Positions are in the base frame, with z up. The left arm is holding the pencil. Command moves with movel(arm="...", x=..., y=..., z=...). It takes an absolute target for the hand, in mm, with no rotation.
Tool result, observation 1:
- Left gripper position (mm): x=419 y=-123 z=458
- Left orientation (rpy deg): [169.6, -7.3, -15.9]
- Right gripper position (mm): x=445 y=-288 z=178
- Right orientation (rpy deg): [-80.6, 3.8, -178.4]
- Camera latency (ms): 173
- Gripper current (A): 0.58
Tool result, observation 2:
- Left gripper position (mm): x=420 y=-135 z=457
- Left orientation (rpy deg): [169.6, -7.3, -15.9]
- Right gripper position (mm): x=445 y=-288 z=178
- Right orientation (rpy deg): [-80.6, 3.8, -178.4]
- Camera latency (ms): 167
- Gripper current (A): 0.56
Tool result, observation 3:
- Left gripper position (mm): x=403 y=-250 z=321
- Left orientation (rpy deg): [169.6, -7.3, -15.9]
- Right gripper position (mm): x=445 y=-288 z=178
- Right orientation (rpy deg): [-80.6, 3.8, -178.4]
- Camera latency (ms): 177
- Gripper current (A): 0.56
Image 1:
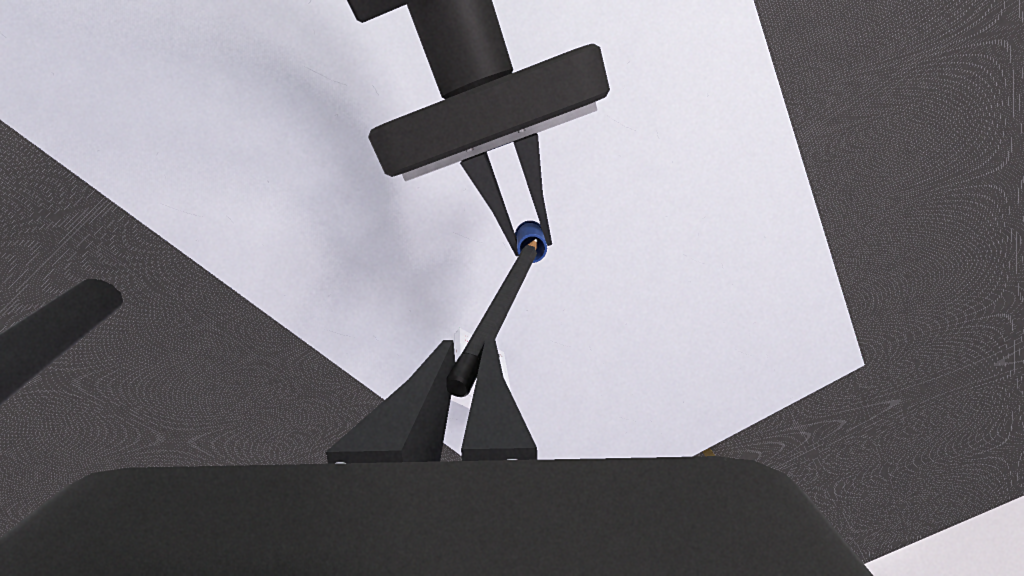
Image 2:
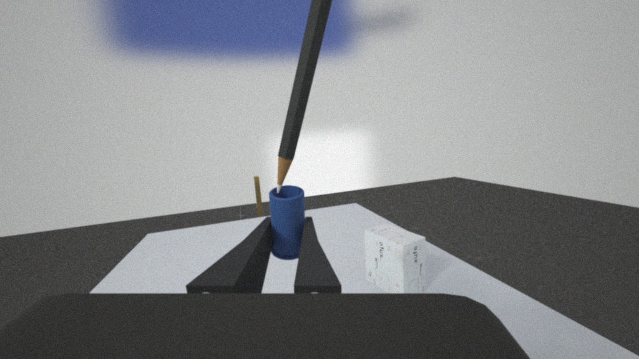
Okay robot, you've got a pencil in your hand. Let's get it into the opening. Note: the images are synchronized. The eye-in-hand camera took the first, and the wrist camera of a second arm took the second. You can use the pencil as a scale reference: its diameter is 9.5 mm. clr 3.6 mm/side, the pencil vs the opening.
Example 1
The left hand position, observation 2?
x=420 y=-135 z=457
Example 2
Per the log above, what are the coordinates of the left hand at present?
x=403 y=-250 z=321
